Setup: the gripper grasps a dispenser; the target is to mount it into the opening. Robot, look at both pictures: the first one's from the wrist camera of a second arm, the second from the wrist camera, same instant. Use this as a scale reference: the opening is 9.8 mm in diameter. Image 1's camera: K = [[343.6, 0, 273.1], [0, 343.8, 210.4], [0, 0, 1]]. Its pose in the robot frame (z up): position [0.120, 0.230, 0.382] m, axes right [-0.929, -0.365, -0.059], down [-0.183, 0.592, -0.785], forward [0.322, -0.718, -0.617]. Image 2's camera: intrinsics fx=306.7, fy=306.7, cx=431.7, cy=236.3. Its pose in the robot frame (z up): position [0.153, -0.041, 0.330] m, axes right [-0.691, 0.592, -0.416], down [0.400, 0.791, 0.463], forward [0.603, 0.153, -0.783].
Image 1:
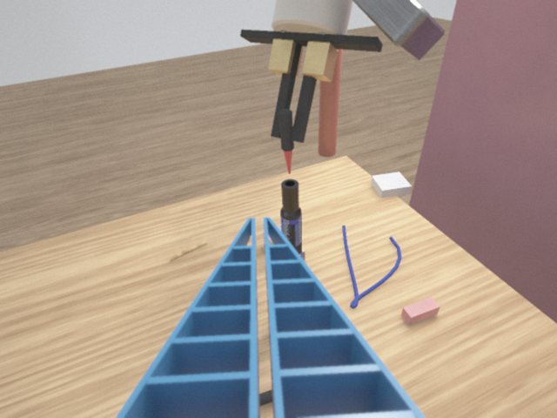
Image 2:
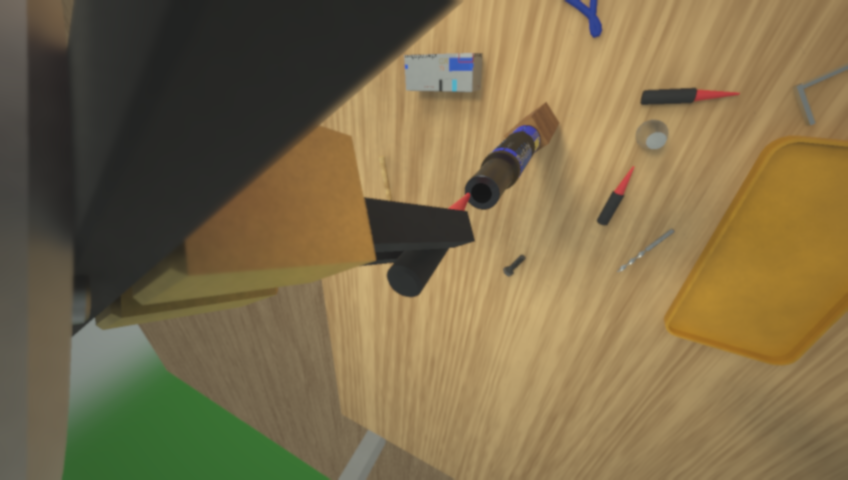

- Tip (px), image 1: [289, 173]
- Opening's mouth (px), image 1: [289, 183]
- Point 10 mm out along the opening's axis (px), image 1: [289, 174]
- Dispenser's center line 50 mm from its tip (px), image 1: [286, 124]
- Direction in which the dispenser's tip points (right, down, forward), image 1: [0.09, 0.75, 0.65]
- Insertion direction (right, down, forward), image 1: [0.06, 0.78, 0.62]
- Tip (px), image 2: [468, 195]
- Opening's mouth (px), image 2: [481, 193]
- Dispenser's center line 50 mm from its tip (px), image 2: [420, 260]
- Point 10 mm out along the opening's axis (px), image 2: [474, 201]
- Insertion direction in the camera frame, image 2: [0.42, -0.46, 0.78]
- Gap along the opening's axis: 8.5 mm
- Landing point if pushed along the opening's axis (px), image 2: [474, 188]
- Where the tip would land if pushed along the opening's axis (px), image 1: [289, 181]

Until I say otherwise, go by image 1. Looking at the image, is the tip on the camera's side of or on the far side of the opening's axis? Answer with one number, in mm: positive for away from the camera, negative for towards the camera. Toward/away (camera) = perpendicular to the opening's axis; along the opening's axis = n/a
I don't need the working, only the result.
+3.9

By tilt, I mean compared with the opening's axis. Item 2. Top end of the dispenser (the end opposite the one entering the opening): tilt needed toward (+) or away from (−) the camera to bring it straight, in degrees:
-3°

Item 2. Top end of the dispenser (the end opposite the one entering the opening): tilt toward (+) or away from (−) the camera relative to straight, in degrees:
3°

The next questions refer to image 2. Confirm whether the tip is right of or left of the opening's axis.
Left

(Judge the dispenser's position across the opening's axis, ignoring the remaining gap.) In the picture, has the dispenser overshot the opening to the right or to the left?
It has overshot to the left.

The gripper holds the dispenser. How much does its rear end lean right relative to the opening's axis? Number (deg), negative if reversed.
+2

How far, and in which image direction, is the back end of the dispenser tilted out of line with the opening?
2° to the right
